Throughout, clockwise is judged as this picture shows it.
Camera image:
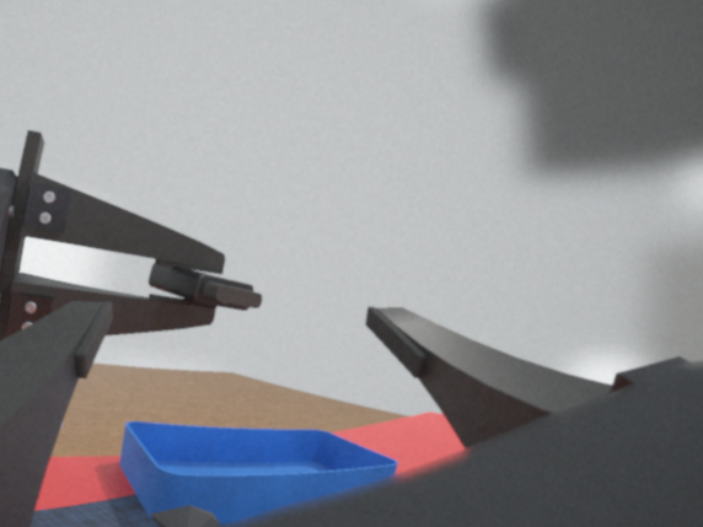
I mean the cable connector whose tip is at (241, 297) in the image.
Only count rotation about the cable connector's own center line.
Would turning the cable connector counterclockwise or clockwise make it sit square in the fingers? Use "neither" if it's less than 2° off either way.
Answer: Counterclockwise
